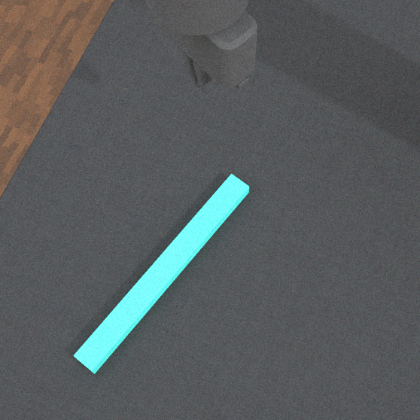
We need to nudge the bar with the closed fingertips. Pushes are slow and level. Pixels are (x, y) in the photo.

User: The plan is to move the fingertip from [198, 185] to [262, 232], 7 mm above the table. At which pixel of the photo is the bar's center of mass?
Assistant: [165, 269]

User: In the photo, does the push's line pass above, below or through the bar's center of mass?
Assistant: Above it

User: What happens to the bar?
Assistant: It slides, and turns clockwise by about 25° (seen from above).
